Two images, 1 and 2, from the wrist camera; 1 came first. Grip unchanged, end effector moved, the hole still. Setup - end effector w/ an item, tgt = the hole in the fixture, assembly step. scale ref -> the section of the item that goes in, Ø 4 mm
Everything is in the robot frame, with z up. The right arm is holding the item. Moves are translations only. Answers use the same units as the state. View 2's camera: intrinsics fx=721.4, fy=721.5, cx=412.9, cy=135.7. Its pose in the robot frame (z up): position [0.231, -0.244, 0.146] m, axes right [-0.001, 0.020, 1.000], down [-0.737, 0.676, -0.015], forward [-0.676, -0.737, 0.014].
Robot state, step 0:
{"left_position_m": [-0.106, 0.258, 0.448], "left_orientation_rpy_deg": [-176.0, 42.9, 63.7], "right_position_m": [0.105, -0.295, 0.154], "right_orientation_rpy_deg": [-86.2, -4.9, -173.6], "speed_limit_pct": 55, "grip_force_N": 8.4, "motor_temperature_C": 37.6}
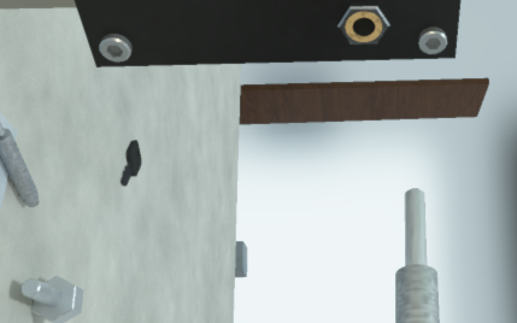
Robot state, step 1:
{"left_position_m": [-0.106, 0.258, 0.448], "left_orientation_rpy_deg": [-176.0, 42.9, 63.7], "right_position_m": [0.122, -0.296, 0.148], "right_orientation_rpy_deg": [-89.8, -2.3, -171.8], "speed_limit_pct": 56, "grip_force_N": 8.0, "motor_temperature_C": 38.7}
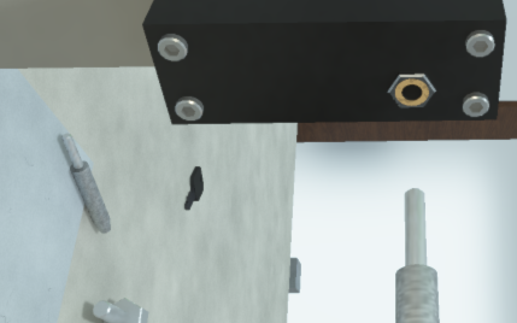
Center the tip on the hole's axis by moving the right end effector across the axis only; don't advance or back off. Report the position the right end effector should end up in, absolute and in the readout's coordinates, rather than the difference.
[0.122, -0.296, 0.148]
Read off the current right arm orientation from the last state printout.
[-89.8, -2.3, -171.8]
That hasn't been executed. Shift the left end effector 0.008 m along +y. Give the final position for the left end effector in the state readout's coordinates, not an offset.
[-0.106, 0.266, 0.448]
